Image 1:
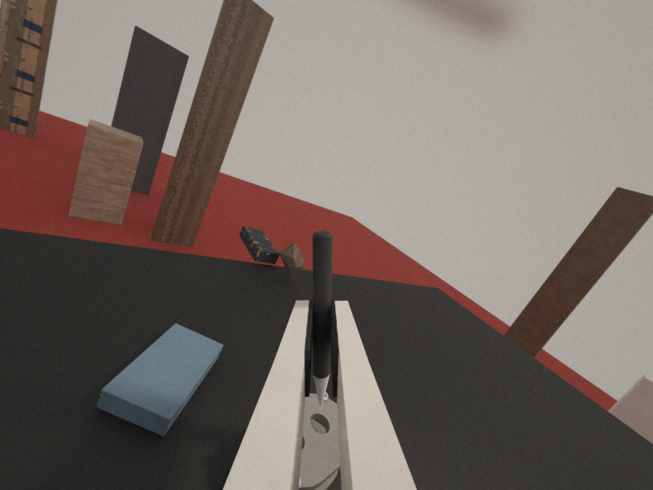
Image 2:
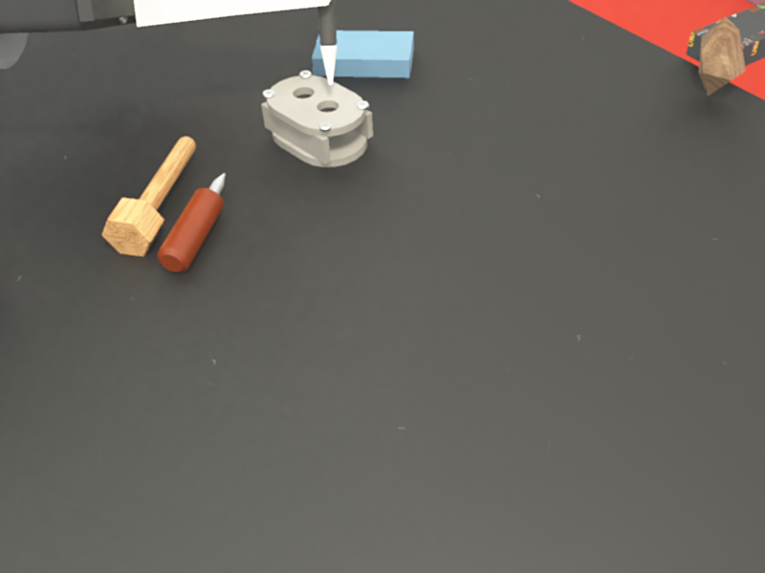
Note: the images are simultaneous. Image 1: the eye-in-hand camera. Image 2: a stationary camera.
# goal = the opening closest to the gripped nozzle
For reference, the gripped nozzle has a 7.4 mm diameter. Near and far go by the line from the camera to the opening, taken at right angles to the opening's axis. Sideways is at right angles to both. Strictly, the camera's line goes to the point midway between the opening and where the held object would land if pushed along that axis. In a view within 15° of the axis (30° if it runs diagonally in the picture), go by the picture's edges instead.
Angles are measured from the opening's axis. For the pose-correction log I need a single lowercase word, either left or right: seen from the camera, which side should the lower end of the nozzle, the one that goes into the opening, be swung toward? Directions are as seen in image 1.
left

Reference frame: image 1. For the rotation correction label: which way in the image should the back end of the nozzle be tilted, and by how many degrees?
Right, 22.3°

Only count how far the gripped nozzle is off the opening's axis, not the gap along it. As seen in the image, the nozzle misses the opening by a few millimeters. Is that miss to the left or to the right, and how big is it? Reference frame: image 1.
To the left, 4.1 mm

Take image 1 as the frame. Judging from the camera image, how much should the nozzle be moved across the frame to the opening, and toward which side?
4.1 mm toward the right

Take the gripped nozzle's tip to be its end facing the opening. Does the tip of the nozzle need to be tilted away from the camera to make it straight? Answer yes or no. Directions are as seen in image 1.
no

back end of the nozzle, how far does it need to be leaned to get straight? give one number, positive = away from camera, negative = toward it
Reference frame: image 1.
+11.0°
